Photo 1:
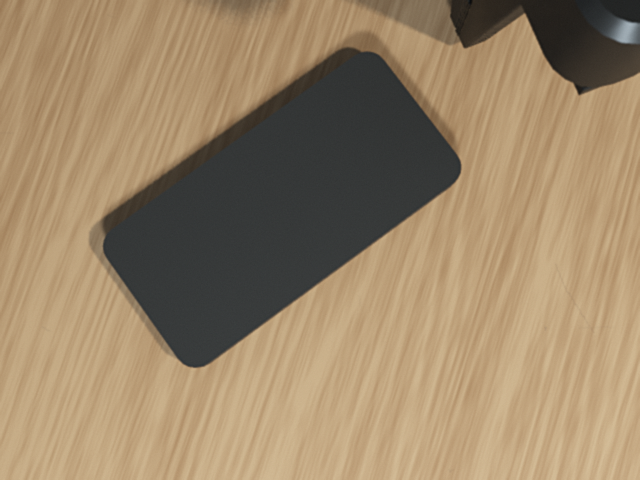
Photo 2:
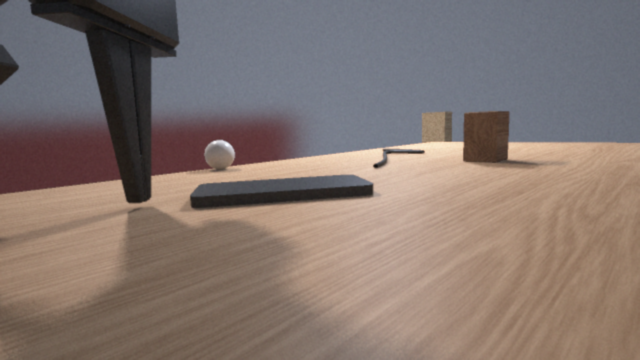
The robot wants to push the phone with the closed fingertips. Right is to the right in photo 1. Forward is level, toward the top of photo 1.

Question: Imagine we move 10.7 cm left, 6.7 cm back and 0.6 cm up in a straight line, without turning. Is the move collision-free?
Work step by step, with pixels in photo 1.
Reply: Path of the gripper's tip: [467, 29] to [224, 172]
Height above the table: 0.5 cm to 1.1 cm
After 3.3 cm, a finger hits the phone at [414, 74].
Answer: No
